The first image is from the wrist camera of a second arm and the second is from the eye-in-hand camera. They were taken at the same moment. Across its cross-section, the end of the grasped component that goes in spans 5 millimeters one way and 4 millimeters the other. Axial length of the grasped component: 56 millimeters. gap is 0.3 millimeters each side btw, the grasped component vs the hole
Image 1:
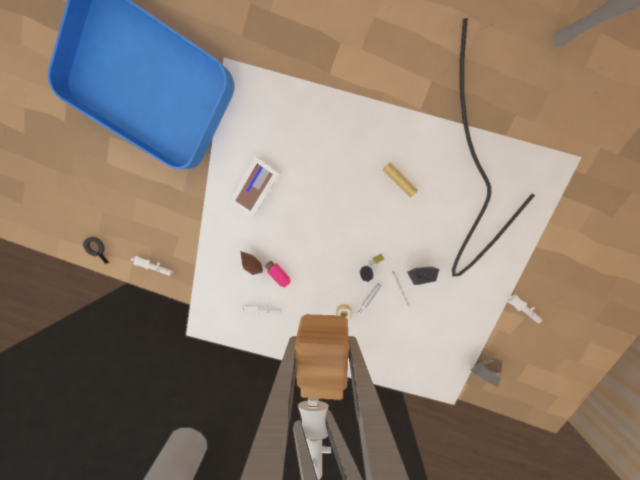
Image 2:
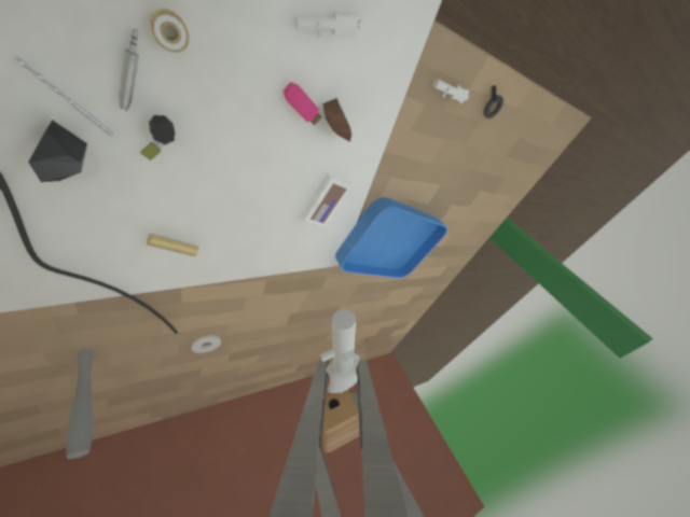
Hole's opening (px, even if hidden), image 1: (323, 380)
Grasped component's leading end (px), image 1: (313, 398)
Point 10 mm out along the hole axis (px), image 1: (323, 396)
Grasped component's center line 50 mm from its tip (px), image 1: (314, 466)
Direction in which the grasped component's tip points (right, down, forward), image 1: [-0.01, -0.93, -0.36]
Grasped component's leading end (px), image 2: (342, 388)
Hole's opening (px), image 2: (334, 404)
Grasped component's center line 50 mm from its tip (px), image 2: (343, 328)
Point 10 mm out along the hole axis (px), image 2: (333, 395)
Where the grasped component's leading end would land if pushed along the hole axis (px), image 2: (342, 399)
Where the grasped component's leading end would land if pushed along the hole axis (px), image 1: (312, 379)
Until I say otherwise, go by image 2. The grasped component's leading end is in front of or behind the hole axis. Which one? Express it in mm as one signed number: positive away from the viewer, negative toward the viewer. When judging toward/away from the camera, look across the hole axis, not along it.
2
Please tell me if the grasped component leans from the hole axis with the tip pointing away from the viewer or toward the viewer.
Away
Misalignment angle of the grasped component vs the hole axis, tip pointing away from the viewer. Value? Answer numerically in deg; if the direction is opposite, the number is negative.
2
